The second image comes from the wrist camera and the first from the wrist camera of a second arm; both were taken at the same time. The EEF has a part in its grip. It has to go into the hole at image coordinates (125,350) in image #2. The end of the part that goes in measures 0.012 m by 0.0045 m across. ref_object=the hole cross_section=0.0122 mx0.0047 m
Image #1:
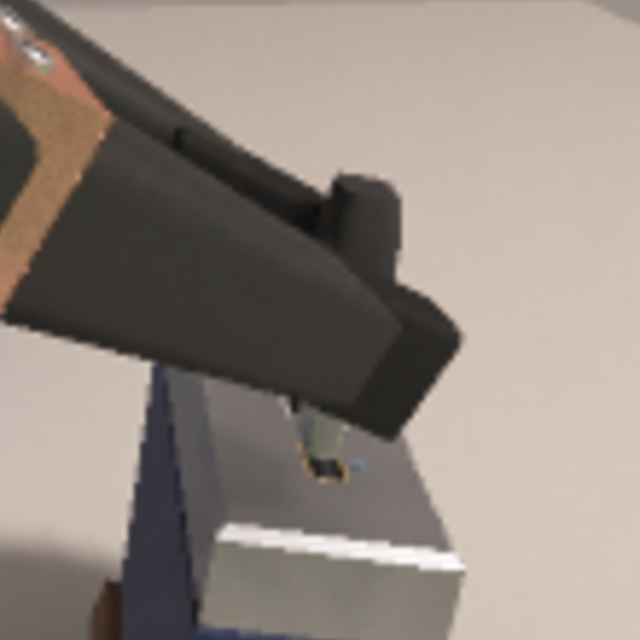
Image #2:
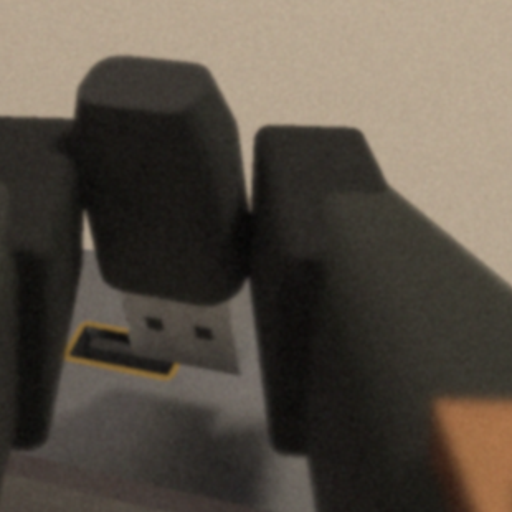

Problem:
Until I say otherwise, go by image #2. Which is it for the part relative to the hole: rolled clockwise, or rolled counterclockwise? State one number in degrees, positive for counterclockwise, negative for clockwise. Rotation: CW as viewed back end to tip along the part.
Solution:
0
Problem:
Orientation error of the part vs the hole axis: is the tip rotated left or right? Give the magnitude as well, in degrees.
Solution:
0°
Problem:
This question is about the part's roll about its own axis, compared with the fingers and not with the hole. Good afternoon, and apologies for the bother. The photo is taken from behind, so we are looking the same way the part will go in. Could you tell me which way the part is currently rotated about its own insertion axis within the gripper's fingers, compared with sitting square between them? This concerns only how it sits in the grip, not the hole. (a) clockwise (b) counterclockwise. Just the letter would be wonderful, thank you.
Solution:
a
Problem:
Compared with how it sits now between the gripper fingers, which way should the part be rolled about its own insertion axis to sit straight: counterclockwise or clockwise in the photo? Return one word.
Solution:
counterclockwise
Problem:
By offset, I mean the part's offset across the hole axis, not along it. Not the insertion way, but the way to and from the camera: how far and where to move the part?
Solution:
7.9 mm farther from the camera
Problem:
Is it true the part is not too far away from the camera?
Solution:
Yes
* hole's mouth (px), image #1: [323, 461]
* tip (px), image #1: [317, 443]
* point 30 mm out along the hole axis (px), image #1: [364, 250]
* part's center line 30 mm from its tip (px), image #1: [360, 220]
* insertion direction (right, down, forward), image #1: [-0.20, 0.88, 0.44]
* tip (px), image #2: [194, 350]
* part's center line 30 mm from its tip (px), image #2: [151, 121]
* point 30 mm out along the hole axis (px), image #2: [76, 139]
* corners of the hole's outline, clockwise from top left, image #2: [84, 325], [183, 343], [168, 376], [67, 356]
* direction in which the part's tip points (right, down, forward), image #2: [0.12, 0.83, 0.54]
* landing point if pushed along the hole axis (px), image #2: [201, 389]
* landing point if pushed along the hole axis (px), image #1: [309, 485]
